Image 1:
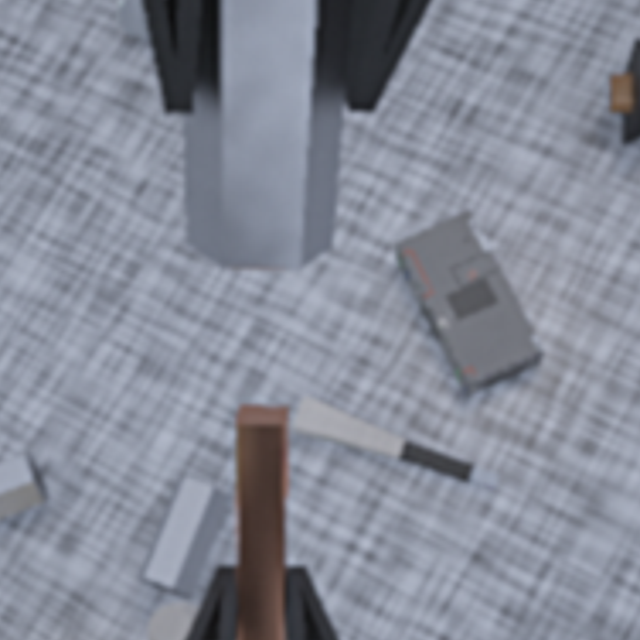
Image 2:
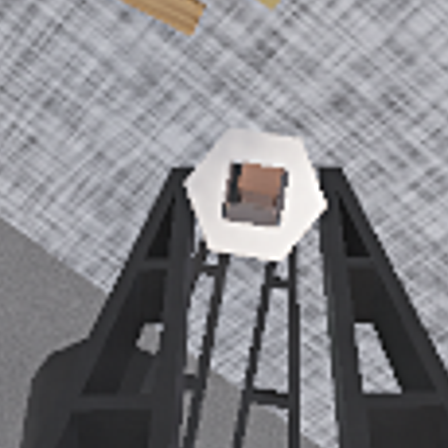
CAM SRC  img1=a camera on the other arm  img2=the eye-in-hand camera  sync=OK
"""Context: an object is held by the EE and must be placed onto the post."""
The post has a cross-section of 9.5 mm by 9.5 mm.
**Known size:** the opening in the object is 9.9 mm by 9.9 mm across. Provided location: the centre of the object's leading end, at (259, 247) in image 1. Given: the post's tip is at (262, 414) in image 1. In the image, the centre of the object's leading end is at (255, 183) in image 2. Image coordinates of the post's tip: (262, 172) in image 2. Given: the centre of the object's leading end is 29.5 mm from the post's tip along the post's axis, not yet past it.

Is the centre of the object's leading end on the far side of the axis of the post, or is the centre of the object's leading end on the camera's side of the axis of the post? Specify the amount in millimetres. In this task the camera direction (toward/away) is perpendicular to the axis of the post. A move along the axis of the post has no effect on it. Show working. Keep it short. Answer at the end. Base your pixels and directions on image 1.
Leading end at (259, 247), post at (262, 414)
Gap along the axis ≈ 29.5 mm
Pushed straight on, it lands at (259, 424)
Its miss has a component of 10.5 px towards the camera
Scale that way ≈ 2.15 px/mm
Offset = 10.5 / 2.15 = 4.9 mm
So: camera's side, 4.9 mm

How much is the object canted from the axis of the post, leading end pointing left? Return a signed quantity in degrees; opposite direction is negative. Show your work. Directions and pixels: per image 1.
Leading end at (259, 247)
30 mm back along its center line: (266, 22)
If it were straight, that would be at (259, 20)
The difference has a component of 6.1 px right
At about 7.25 px/mm, that's 6.1 / 7.25 = 0.8 mm
Its tail end leans asin(0.8 / 30) = 2° that way, so its leading end points left
So: 2

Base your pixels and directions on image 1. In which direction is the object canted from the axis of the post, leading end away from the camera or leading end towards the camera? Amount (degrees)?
away, 7 degrees
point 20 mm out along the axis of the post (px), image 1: (263, 300)
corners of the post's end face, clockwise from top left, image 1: (238, 404), (290, 405), (287, 425), (233, 423)
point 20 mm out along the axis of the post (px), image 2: (262, 164)
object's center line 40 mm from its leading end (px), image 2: (255, 193)
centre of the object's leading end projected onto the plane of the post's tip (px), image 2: (256, 193)
